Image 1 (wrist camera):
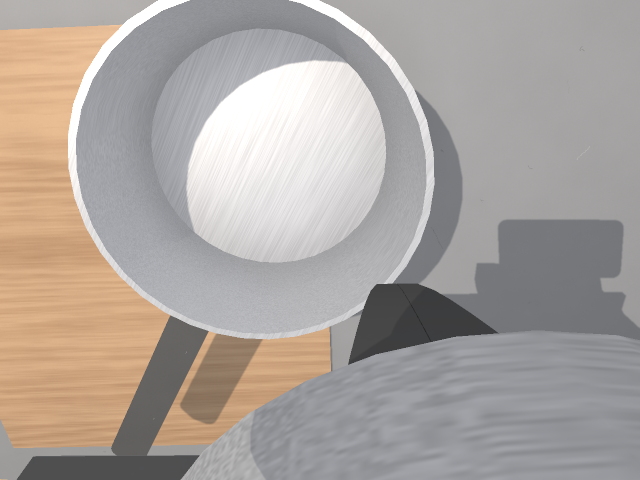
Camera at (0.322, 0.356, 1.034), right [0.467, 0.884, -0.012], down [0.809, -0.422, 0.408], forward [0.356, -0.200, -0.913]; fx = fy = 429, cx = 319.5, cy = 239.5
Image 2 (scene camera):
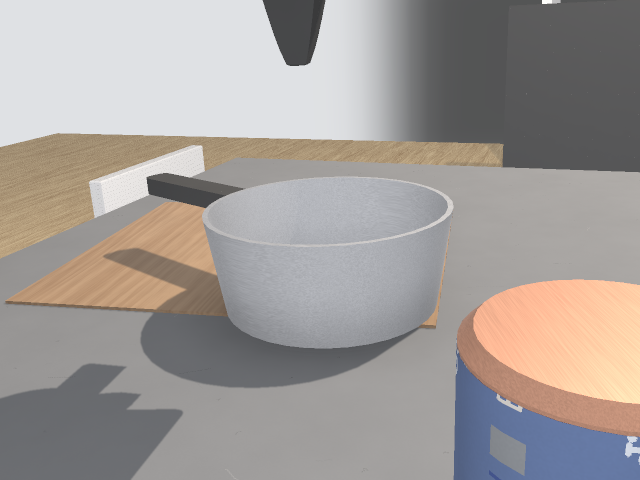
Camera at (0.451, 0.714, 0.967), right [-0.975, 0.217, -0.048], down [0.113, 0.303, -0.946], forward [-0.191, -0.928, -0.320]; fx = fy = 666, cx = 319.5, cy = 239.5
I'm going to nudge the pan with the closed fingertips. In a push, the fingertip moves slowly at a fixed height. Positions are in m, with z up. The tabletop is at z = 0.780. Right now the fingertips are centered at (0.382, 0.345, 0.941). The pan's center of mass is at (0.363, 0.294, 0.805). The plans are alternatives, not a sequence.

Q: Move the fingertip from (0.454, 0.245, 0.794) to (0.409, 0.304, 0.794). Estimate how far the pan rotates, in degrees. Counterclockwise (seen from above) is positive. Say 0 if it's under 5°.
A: 17

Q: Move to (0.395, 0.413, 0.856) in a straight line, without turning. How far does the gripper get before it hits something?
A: All the way

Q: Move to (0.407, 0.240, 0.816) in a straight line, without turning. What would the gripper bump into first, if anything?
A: The pan

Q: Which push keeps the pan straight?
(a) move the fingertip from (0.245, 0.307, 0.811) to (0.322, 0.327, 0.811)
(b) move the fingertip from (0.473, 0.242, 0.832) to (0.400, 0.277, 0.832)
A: (b)

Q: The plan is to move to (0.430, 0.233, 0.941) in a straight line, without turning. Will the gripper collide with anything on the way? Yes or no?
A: No

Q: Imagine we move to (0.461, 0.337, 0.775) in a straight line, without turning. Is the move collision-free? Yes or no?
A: No
